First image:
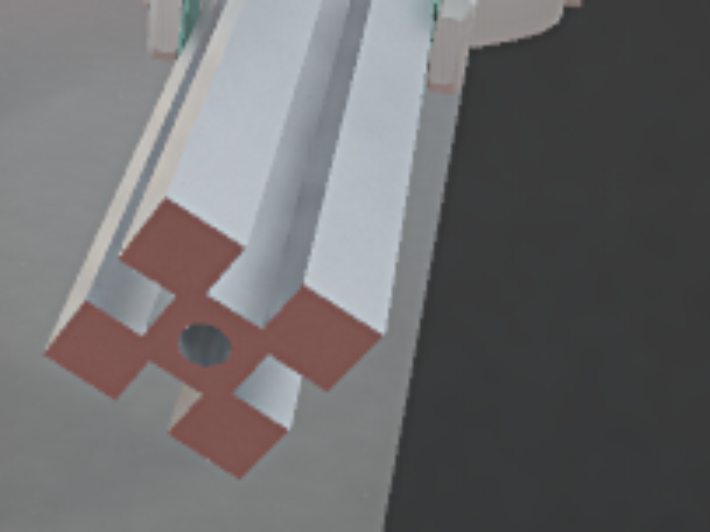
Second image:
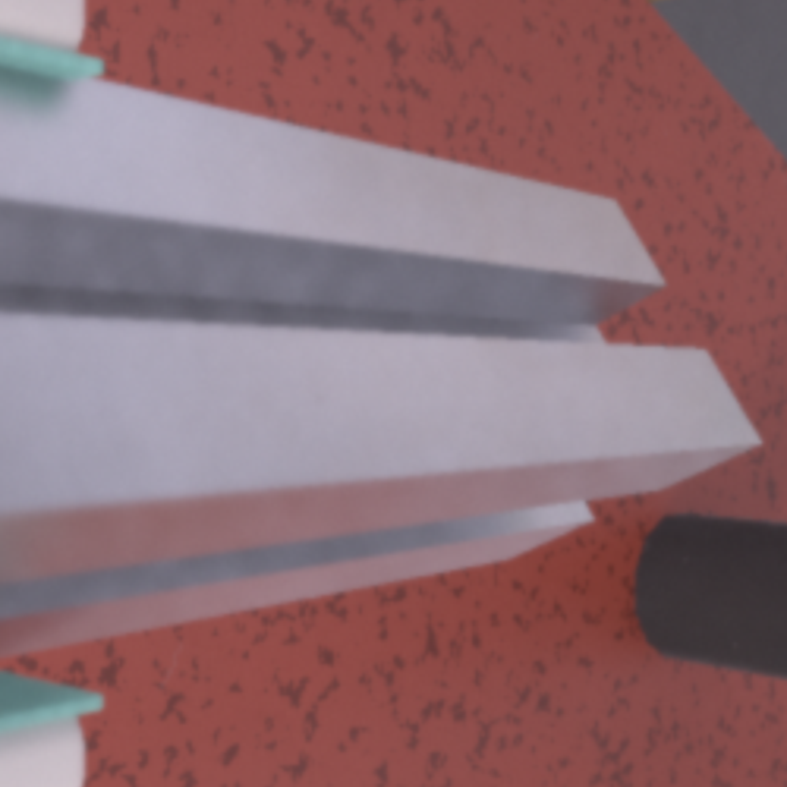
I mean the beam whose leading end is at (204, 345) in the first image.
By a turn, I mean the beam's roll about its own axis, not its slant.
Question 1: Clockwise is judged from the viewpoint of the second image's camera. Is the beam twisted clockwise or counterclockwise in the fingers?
counterclockwise
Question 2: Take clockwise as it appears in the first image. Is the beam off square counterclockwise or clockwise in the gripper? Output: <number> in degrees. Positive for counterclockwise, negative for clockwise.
-29
